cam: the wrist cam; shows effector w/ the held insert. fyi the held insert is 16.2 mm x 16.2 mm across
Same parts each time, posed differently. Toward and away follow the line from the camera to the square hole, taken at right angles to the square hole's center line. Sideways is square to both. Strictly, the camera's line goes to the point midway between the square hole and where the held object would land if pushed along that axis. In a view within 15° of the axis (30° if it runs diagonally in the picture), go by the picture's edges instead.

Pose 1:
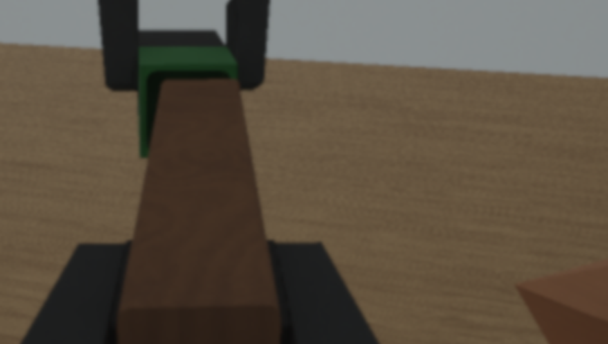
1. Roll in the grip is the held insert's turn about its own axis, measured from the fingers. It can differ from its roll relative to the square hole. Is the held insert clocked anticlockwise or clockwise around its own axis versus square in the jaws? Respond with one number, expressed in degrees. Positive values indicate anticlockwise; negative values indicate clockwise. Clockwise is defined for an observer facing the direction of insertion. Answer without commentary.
1

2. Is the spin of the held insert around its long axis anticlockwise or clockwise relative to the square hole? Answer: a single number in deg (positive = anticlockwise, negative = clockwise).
2

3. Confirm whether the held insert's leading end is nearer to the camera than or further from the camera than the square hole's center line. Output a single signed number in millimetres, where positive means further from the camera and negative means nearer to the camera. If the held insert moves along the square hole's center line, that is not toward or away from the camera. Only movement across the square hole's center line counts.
1

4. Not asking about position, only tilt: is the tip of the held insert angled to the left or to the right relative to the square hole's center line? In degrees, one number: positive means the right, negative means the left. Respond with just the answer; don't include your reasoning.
5
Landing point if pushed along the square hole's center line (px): (199, 111)

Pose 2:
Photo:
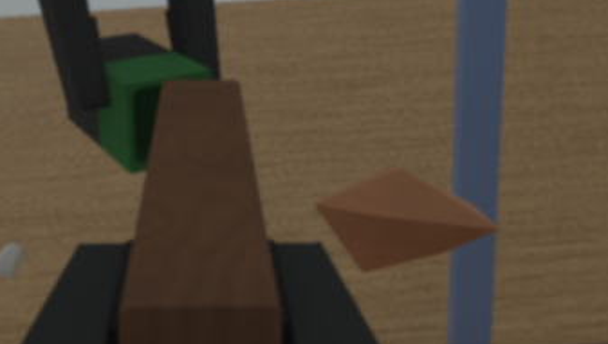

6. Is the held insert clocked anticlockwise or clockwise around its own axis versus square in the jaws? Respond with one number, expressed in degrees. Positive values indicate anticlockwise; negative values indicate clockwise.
0

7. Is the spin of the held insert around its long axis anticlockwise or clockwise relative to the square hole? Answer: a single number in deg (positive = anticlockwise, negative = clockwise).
-3

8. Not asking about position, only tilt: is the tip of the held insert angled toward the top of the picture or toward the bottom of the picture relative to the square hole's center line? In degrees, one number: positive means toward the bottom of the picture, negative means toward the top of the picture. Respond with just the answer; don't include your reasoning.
-15

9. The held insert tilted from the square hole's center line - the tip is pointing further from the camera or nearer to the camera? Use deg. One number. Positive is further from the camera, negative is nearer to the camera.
23
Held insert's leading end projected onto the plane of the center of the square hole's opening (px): (173, 100)

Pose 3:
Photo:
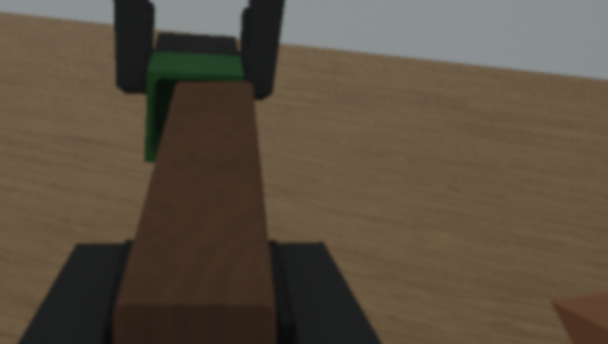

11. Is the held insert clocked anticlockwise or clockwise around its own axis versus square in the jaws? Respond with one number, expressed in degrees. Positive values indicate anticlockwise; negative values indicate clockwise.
0

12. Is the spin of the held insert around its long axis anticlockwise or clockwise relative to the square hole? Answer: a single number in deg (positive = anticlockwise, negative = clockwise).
3

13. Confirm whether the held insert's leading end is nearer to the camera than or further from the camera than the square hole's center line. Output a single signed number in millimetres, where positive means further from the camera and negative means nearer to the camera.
-2

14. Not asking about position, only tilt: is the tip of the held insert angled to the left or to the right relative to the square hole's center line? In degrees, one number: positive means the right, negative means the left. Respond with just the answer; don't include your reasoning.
2

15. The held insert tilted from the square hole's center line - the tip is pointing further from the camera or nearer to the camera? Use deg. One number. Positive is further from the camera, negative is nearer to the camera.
0
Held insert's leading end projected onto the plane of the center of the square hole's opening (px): (213, 109)

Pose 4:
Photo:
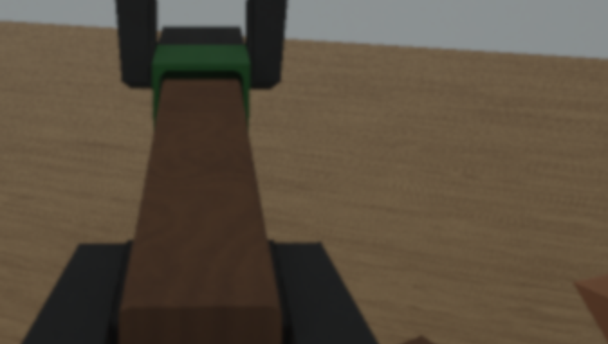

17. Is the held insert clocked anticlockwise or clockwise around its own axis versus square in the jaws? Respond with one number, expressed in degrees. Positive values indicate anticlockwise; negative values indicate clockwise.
0

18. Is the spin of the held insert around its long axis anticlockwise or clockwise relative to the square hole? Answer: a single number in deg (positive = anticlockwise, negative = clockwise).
0

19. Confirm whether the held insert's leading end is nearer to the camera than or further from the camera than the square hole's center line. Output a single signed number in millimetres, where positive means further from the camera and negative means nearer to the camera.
0

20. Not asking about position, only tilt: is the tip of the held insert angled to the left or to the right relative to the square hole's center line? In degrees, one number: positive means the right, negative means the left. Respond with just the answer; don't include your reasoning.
0

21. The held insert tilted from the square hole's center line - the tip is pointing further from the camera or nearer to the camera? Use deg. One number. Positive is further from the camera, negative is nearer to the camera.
0
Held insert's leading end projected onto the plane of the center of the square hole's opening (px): (201, 111)
